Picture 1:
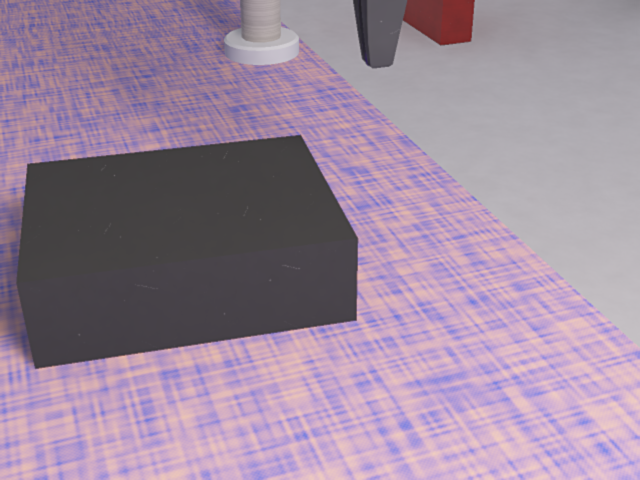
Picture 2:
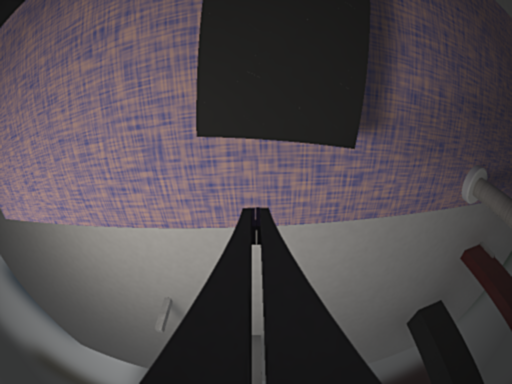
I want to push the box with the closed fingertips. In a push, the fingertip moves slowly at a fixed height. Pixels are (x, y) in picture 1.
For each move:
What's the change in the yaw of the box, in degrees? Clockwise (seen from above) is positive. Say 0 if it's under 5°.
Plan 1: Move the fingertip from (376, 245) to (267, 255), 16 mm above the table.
0
